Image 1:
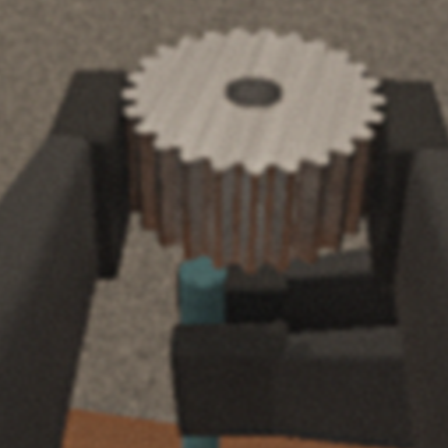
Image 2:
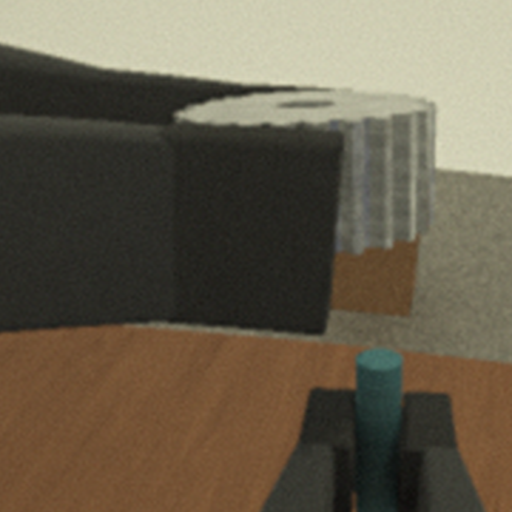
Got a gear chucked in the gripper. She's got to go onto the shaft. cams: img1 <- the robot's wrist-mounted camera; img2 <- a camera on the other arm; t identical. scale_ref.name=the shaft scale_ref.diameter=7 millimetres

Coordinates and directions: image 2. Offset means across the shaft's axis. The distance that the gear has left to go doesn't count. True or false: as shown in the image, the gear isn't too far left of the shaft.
False
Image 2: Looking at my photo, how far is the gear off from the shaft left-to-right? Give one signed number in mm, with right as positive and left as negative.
-9.5 mm
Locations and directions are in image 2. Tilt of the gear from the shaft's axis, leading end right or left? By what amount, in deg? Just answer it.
1° right
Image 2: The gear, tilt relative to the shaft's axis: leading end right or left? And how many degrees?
1° right
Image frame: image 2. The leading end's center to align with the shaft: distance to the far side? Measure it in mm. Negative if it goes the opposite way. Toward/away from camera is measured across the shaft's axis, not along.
5.9
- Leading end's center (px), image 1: (249,188)
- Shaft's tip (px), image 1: (202,271)
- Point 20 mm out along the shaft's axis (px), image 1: (203,164)
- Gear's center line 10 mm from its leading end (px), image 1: (252,124)
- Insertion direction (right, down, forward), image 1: [-0.03, 0.82, 0.57]
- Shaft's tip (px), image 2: (379,358)
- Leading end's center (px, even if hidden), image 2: (308,218)
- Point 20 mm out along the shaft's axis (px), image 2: (381,228)
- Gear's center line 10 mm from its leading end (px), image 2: (305,142)
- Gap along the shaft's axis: 23.2 mm
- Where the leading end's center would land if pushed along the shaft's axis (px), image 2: (312,378)
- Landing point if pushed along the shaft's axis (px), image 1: (243,315)
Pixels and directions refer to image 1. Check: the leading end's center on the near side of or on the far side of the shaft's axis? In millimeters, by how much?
9.3 mm to the near side
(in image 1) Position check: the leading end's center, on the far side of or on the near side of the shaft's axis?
Near side
